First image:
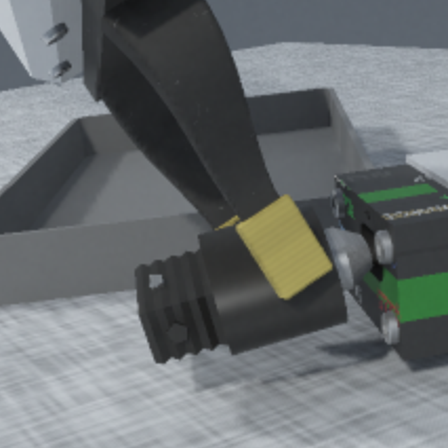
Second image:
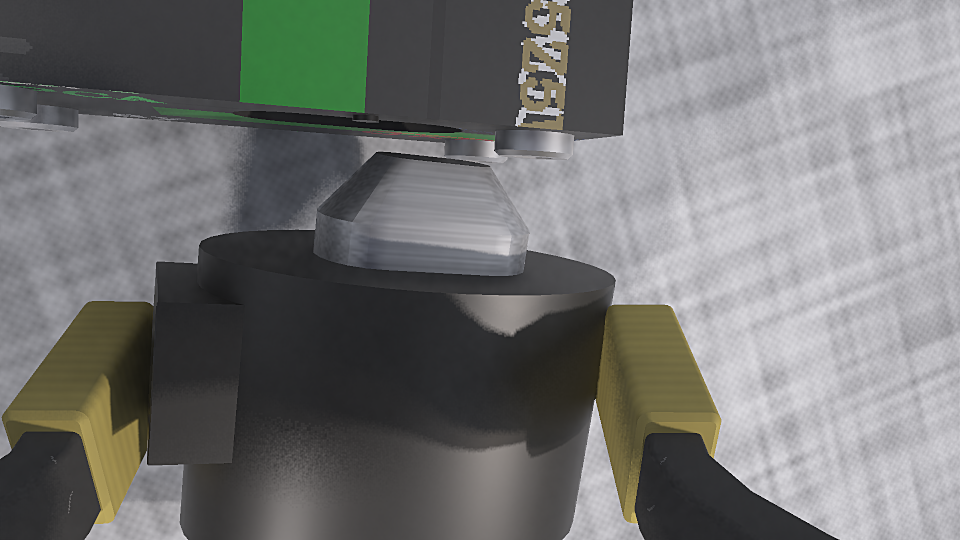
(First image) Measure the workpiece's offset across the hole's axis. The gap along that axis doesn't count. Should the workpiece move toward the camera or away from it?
away
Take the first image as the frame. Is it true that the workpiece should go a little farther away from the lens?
Yes
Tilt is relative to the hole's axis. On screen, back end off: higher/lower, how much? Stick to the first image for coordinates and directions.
Lower, 6°
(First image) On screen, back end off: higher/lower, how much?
Lower, 6°
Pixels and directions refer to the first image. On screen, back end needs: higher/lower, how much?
Higher, 6°
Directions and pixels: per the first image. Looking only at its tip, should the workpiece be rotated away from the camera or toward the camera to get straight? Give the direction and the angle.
Away from the camera, 4°
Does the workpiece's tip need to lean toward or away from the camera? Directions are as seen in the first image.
It needs to lean away from the camera.
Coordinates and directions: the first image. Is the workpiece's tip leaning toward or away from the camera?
It's leaning toward the camera.
